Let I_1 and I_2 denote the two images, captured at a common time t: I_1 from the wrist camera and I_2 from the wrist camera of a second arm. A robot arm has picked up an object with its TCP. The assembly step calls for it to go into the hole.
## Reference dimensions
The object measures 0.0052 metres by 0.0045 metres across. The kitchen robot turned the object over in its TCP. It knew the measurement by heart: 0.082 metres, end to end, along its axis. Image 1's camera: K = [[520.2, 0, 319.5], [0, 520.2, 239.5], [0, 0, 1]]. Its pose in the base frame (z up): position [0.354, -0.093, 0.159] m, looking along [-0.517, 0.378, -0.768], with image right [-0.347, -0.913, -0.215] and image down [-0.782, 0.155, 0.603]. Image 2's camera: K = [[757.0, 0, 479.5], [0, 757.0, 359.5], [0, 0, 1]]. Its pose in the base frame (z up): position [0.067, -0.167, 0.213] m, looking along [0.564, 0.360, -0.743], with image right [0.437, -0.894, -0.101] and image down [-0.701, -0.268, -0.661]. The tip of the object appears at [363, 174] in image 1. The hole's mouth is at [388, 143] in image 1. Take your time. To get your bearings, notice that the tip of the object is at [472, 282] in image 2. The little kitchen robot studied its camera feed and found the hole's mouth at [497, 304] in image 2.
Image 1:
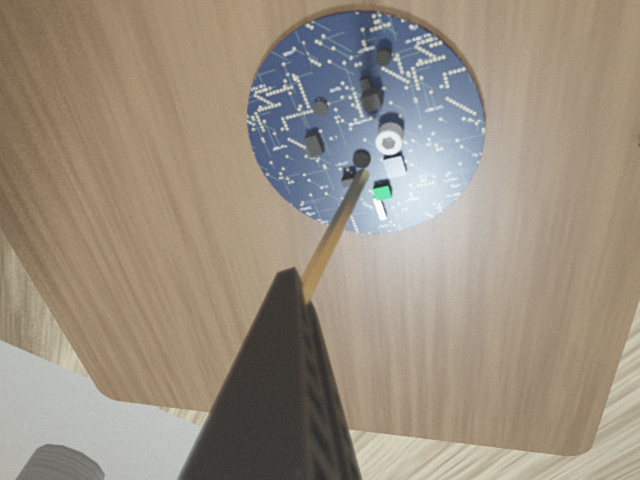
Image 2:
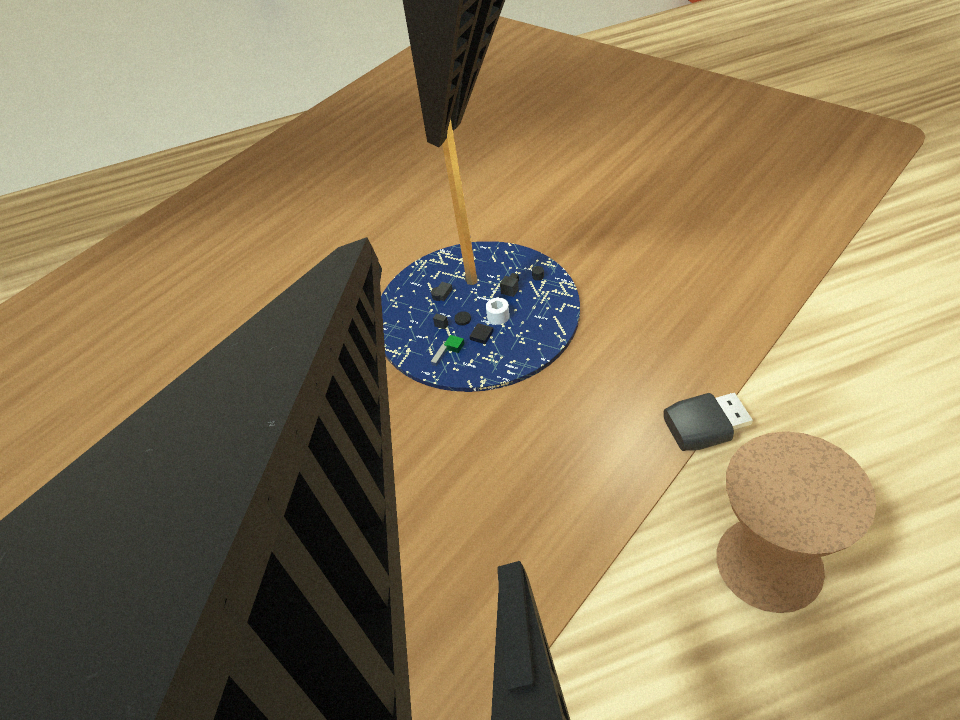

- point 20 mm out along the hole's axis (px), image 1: [381, 170]
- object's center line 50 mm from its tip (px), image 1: [323, 254]
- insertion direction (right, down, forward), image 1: [0.22, -0.60, 0.77]
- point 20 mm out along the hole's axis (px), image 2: [492, 270]
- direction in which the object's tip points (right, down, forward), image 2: [0.13, 0.72, 0.68]
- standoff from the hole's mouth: 14 mm
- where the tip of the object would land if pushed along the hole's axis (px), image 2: [475, 305]
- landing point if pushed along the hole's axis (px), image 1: [369, 156]
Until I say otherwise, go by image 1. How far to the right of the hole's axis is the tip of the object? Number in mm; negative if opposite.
-6
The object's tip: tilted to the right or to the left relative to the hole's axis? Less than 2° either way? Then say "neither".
right
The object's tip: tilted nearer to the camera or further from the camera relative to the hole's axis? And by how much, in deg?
further, 1.4°
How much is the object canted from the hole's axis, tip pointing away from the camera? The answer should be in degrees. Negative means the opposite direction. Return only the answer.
1.4
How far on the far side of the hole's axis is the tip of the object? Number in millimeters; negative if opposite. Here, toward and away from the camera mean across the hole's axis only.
7
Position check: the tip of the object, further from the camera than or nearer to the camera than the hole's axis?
further
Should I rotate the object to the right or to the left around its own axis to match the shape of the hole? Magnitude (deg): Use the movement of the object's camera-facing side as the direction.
left, 0.9°
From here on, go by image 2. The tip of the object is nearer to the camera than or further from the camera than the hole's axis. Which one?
further
